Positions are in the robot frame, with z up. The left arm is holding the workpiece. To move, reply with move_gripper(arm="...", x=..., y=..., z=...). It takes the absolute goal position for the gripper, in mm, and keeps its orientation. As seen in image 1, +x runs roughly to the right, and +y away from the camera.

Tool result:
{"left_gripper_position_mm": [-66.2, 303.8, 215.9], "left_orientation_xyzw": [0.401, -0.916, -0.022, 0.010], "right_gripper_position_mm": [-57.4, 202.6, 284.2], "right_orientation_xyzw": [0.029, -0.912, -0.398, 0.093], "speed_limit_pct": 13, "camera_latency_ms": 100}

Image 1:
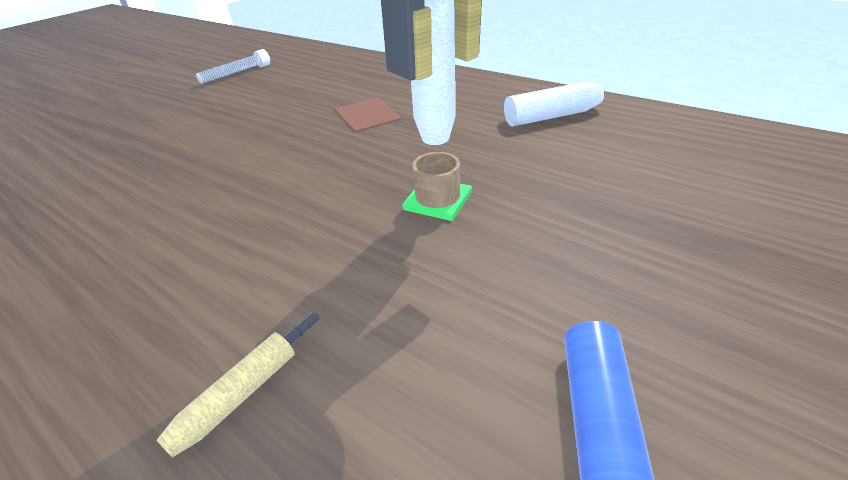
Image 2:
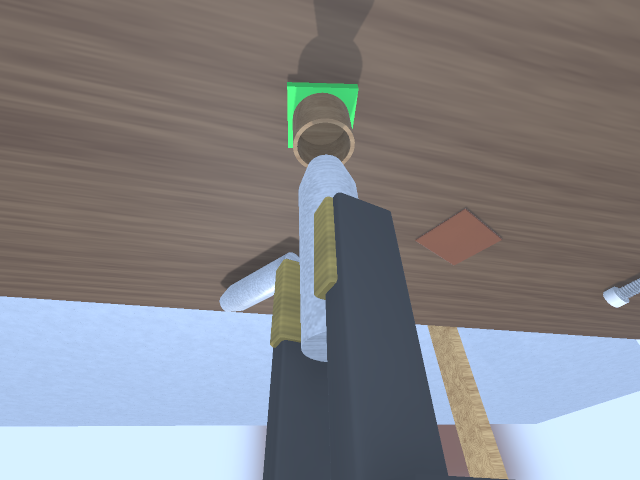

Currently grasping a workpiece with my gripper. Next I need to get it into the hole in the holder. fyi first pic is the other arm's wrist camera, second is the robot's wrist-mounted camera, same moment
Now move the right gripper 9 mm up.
move_gripper(arm="right", x=-57.4, y=202.6, z=293.2)

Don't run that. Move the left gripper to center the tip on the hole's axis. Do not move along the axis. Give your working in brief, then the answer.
Now at [-66.2, 303.8, 215.9]
Move by [-0.4, 0.1, 0.0]
x: -66.2 - 0.4 = -66.6
y: 303.8 + 0.1 = 303.9
z: 215.9 + 0.0 = 215.9
=> move_gripper(arm="left", x=-66.6, y=303.9, z=215.9)

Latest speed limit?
13%
